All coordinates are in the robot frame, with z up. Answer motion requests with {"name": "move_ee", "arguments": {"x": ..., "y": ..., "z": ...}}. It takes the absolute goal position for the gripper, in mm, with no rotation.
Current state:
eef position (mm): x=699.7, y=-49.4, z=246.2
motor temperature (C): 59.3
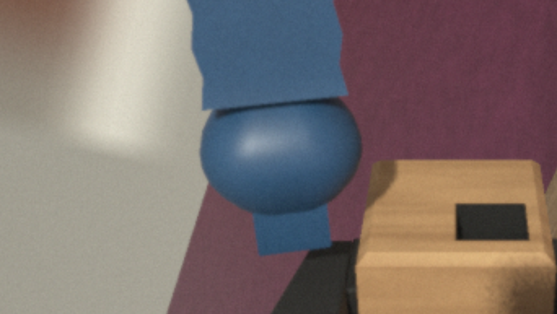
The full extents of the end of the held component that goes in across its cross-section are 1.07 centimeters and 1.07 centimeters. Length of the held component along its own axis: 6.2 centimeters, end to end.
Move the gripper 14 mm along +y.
{"name": "move_ee", "arguments": {"x": 699.7, "y": -35.4, "z": 246.2}}
